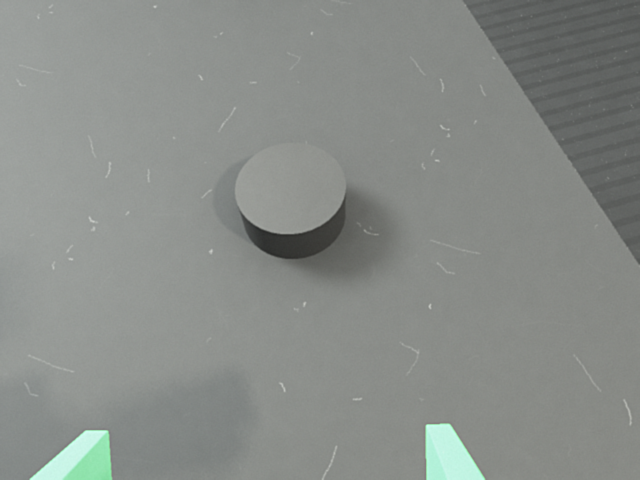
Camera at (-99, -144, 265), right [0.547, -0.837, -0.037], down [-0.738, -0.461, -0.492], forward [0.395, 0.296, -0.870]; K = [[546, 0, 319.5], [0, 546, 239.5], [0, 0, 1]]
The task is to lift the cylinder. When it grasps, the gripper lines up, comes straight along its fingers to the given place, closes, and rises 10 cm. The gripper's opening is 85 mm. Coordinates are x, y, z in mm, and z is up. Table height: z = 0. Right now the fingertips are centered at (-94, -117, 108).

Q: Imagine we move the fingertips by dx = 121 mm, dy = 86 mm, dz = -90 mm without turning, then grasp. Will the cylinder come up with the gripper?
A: Yes.

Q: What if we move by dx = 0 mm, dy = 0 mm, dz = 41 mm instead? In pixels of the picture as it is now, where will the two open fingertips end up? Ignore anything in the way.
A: (39, 449) and (455, 442)

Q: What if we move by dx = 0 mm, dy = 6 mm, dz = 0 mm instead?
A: (93, 458) and (405, 453)
